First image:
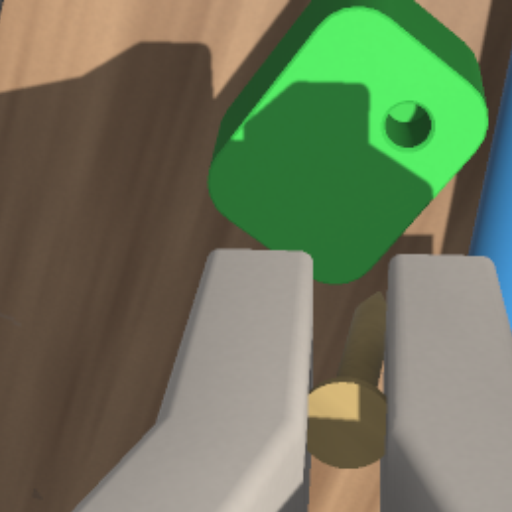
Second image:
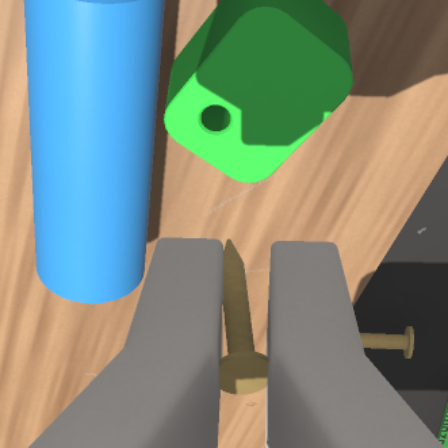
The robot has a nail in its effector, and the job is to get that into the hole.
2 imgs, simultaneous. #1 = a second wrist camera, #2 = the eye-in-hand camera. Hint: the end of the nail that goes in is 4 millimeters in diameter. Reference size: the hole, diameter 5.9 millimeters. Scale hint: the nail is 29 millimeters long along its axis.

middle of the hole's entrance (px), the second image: (215, 119)
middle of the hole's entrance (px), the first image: (408, 127)
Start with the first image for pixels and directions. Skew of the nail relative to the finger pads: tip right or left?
right
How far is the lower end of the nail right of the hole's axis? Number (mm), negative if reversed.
-4.0
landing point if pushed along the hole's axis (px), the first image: (377, 150)
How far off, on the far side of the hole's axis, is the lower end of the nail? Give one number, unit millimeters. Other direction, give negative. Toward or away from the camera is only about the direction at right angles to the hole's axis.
+2.9
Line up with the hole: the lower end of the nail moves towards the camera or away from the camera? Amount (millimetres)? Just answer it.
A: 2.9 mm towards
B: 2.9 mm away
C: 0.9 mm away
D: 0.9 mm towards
A
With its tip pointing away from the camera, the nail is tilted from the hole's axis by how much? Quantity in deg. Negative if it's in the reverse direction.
+3
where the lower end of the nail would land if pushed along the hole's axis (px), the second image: (235, 105)
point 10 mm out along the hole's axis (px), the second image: (213, 149)
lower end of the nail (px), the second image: (228, 239)
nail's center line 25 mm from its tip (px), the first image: (350, 406)
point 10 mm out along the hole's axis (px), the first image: (410, 156)
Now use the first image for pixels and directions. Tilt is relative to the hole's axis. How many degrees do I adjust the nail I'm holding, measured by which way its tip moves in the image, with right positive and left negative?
-6°
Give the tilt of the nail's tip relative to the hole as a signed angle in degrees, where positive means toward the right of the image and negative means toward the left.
+6°
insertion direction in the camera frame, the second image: [0.02, -0.75, 0.66]
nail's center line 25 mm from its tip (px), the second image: (241, 356)
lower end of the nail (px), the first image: (378, 293)
